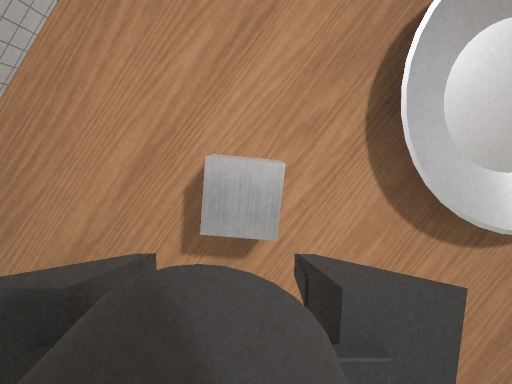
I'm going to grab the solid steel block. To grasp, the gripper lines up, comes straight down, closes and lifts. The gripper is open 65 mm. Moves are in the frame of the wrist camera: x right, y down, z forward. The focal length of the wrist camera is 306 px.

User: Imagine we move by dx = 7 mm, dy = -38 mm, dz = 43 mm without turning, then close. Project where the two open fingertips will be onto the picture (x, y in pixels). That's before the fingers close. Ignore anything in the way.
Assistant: (190, 185) and (296, 185)

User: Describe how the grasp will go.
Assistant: It's held firmly, and lifts cleanly.

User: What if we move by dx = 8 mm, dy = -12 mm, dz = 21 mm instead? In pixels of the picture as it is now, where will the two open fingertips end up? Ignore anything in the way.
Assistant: (183, 232) and (304, 232)

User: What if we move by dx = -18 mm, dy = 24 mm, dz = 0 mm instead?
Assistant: (118, 315) and (256, 315)
